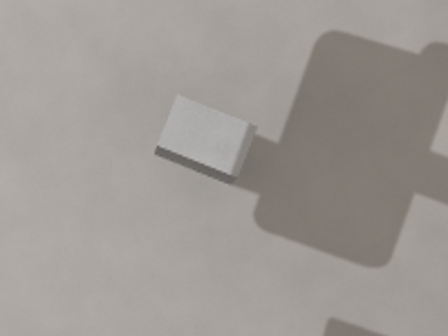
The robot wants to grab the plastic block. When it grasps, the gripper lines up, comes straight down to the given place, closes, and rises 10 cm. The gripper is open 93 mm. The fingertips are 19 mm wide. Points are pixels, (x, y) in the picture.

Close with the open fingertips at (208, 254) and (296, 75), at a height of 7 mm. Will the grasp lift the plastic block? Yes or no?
Yes
